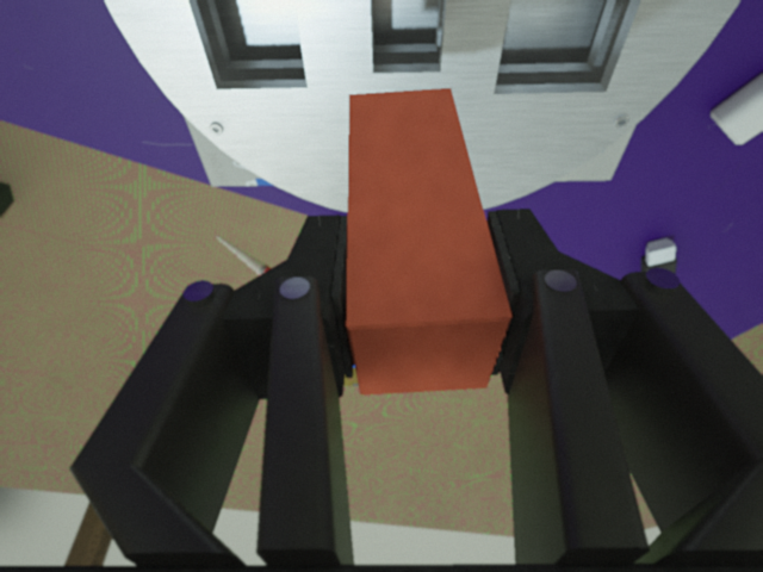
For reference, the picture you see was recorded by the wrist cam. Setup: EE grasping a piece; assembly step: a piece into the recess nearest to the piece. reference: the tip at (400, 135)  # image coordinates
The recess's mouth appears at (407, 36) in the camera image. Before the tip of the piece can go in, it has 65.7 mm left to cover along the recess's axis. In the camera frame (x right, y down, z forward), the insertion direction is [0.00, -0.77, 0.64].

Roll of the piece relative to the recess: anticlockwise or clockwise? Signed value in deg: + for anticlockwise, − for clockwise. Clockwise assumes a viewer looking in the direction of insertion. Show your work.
Across its tip, its midline runs from (355, 137) to (445, 132)
Matched to the recess, that would run from (355, 137) to (445, 133)
So it's rolled about 1° anticlockwise
Answer: 1
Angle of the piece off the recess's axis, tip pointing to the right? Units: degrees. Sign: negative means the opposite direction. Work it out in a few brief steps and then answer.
Tip at (400, 135)
50 mm back along its center line: (415, 271)
If it were straight, that would be at (405, 266)
The difference has a component of 9.7 px to the right
At about 4.75 px/mm, that's 9.7 / 4.75 = 2.0 mm
Its tail end leans asin(2.0 / 50) = 2° that way, so its tip points to the left
Answer: -2
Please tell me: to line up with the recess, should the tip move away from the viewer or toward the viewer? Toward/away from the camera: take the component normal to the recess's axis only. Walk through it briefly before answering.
Tip at (400, 135), recess at (407, 36)
Gap along the axis ≈ 65.7 mm
Pushed straight in, it lands at (396, 40)
Its miss has a component of 2.8 px away from the viewer
Scale that way ≈ 2.84 px/mm
Offset = 2.8 / 2.84 = 1.0 mm
Answer: Toward
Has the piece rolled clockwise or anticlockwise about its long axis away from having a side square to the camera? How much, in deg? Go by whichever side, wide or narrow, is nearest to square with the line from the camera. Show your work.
Across its tip, its midline runs from (355, 137) to (445, 132)
Square to the camera, that would run from (355, 141) to (445, 128)
So it's rolled about 5° clockwise
Answer: 5 deg clockwise
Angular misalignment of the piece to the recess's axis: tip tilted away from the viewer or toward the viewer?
Toward
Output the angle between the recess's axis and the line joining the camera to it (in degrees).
21
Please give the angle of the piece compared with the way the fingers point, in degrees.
8
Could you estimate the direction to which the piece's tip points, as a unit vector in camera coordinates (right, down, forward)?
[-0.04, -0.79, 0.61]
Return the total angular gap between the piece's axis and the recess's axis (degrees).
3
